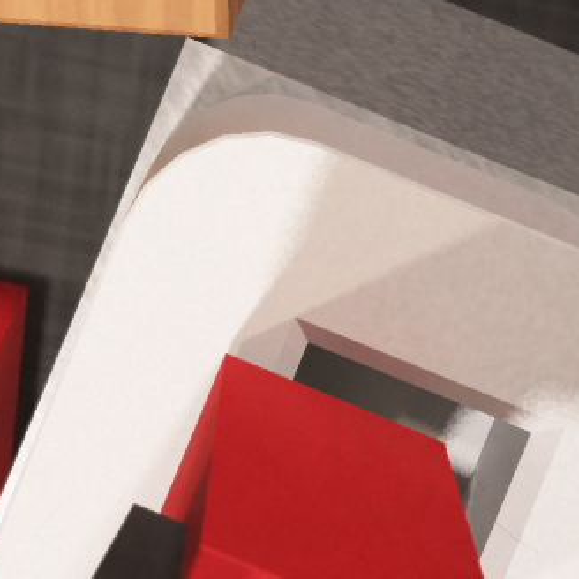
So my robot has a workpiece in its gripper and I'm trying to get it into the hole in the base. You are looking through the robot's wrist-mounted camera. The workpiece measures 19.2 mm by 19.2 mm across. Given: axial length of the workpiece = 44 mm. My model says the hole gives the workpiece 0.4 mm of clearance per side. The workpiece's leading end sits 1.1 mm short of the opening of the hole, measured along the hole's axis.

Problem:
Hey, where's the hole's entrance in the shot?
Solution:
(375,506)
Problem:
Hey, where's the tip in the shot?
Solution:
(289,506)
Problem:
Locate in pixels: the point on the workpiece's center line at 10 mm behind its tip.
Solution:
(290,550)
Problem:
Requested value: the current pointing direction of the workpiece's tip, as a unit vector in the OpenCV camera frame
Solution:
[0.00, 0.00, 1.00]
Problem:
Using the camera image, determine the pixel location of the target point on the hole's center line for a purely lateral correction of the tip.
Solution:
(376,511)
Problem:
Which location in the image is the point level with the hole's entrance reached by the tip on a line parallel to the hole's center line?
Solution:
(289,501)
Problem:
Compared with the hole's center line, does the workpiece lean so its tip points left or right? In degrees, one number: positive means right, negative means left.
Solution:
0
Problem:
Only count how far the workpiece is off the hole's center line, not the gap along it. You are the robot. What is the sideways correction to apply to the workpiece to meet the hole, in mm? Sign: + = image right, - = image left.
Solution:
+7.0 mm
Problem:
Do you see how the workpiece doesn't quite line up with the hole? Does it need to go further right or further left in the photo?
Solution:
It needs to go further right.
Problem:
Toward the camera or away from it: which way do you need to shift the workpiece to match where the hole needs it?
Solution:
Away
